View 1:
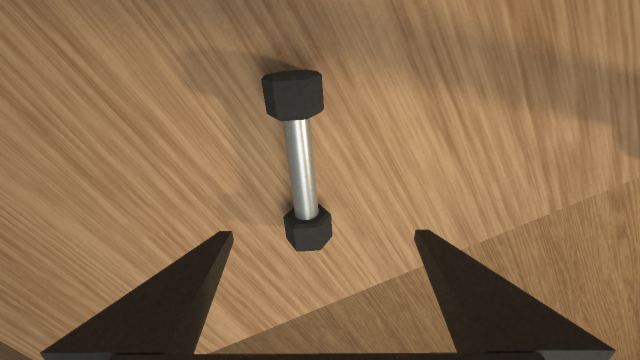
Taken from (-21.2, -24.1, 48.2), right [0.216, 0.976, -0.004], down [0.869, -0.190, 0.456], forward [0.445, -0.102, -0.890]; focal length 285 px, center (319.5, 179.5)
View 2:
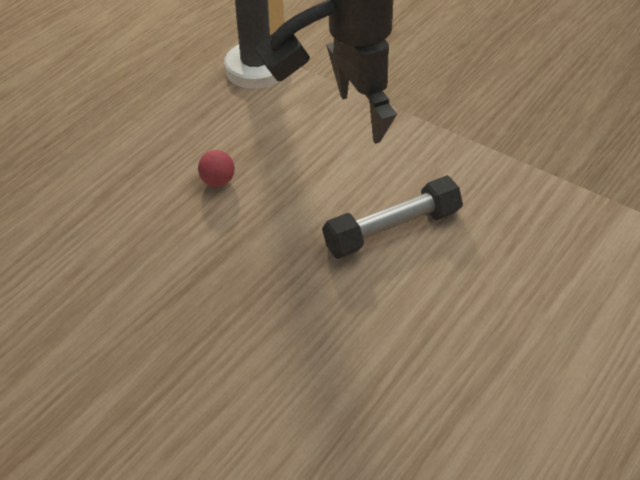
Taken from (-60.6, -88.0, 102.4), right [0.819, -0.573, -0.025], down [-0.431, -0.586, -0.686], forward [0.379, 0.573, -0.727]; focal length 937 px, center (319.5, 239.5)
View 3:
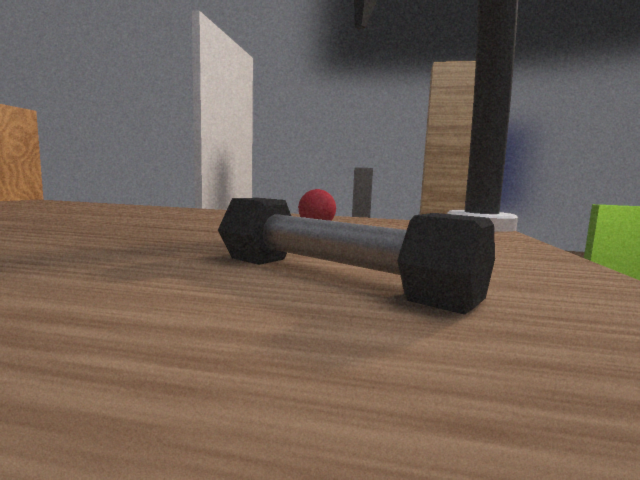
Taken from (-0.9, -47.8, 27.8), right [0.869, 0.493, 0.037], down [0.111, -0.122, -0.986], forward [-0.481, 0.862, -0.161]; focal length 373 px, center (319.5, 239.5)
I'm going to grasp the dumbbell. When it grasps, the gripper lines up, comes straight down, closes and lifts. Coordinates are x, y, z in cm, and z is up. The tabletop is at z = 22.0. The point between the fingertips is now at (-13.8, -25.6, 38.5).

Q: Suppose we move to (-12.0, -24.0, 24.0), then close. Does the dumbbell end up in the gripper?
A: No.

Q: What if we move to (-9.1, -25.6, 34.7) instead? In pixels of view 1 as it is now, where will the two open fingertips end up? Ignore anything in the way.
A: (276, 256) and (402, 255)

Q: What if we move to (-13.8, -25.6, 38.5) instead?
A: (233, 235) and (414, 233)

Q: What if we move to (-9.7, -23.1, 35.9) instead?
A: (314, 255) and (452, 254)

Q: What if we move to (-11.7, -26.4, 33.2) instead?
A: (256, 210) and (379, 209)

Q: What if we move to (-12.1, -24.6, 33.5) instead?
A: (281, 203) and (409, 201)

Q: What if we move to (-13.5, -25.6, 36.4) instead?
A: (246, 213) and (402, 211)

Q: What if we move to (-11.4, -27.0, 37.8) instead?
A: (226, 268) and (384, 267)
